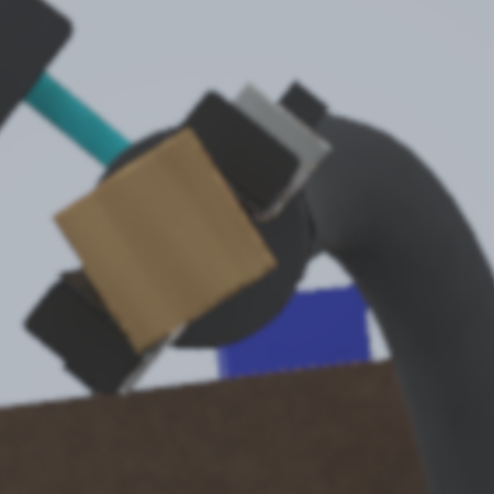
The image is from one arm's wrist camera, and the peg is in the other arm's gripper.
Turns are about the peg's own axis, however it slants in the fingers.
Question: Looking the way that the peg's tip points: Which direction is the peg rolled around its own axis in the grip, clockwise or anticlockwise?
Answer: Anticlockwise
